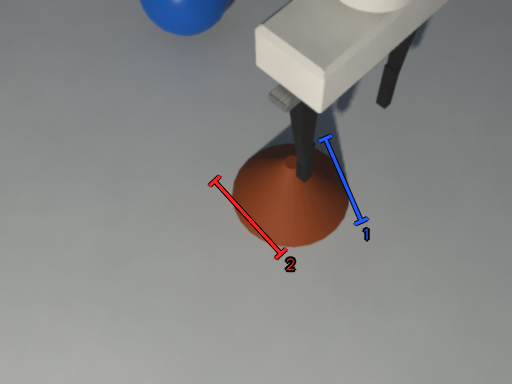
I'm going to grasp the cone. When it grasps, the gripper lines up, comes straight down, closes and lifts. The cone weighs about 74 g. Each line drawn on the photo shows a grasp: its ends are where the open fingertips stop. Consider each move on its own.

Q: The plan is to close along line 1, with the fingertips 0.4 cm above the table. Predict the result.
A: It slips out as the fingers close.

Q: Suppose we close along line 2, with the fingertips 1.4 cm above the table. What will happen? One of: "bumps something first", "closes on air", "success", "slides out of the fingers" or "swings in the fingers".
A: closes on air
